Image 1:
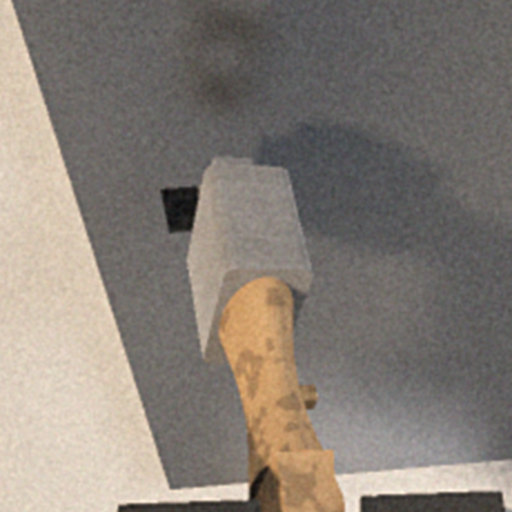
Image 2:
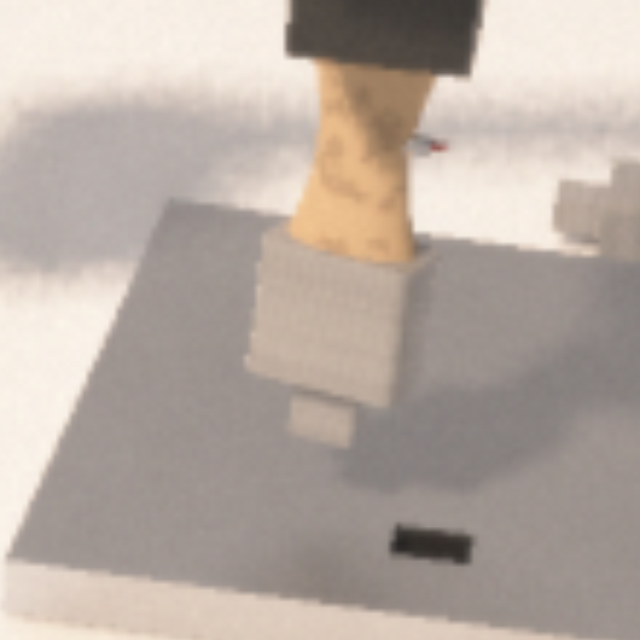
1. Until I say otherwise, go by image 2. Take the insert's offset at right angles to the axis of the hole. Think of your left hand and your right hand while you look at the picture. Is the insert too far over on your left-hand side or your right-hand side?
It's too far over on the left-hand side.

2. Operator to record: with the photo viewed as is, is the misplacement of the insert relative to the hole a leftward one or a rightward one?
Leftward

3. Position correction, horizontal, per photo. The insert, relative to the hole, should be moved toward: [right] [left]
Right

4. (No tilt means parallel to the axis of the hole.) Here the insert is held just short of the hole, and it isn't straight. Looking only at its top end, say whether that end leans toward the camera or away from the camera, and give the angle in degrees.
Away from the camera, 5°

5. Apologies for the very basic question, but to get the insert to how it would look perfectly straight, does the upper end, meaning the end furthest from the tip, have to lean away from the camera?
No

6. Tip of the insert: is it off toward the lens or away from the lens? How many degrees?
Toward the lens, 5°

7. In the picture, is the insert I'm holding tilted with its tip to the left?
Yes

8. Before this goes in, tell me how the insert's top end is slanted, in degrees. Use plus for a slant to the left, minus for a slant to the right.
-2°

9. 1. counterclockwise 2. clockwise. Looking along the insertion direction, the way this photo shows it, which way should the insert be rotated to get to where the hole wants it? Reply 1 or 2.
1

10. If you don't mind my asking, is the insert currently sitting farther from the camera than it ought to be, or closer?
farther

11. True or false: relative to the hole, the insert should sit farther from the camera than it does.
False
